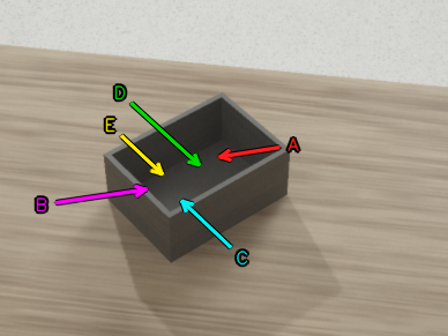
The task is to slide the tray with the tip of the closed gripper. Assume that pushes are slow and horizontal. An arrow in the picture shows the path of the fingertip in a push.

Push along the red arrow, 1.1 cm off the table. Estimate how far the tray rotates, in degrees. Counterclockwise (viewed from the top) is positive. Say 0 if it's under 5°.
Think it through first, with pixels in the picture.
The push goes from (278, 147) to (220, 156).
In the picture, it goes mostly left.
The center of mass is at (197, 180). Projected to the push's height, it's at (197, 187).
The push's line passes above the center of mass.
Pushing left, above the center of mass, turns it counterclockwise.
Answer: 15
